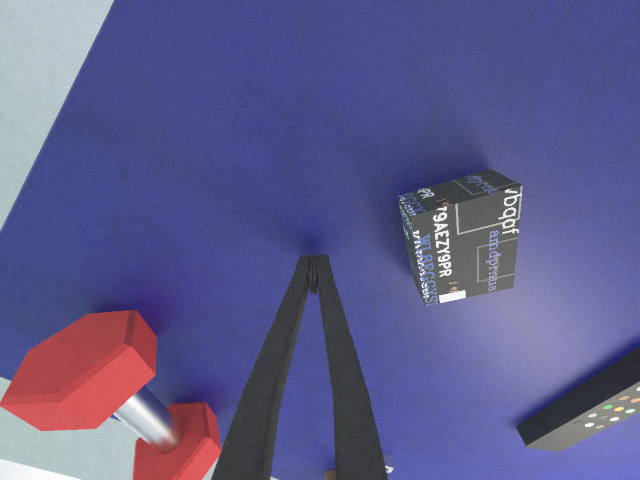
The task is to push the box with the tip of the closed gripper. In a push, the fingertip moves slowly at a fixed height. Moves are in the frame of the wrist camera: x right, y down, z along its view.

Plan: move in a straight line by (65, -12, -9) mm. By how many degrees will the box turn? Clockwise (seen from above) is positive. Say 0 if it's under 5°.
0
